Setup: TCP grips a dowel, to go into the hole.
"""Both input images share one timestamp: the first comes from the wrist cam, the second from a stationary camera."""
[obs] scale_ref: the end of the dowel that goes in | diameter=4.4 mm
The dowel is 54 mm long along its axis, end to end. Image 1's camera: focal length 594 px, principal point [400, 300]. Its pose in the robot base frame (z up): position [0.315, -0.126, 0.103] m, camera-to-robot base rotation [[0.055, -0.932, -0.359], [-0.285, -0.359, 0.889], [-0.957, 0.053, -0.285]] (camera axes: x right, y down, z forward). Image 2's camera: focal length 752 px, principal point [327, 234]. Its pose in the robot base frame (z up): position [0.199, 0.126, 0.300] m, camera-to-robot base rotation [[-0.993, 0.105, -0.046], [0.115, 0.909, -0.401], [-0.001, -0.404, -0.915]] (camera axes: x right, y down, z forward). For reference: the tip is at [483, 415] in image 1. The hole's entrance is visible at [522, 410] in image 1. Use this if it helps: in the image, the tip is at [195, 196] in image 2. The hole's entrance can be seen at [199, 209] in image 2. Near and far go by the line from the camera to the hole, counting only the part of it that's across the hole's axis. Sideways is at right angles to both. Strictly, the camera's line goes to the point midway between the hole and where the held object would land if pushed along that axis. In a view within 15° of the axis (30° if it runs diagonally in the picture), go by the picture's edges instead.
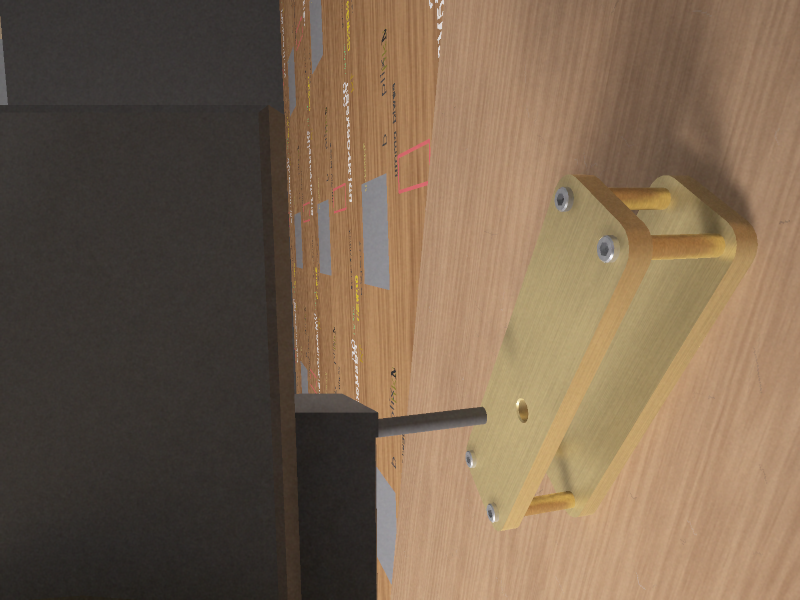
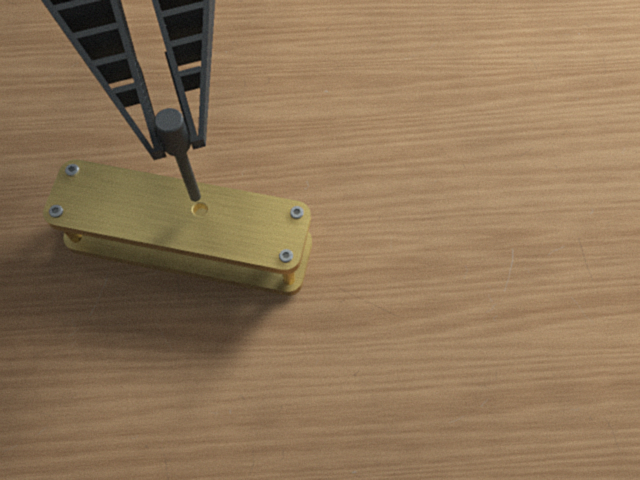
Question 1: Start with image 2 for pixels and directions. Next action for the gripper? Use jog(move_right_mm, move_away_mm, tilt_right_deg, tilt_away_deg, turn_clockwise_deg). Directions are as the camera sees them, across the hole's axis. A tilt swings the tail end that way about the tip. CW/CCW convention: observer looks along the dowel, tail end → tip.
jog(0.0, 0.0, 0, 0, 0)
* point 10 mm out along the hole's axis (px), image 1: [486, 414]
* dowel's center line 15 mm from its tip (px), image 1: [427, 422]
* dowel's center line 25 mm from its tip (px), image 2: [184, 164]
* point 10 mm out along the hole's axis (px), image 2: [195, 197]
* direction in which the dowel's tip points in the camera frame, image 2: [0.00, 0.40, 0.91]
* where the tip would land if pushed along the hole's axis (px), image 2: [199, 209]
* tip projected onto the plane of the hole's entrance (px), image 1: [522, 410]
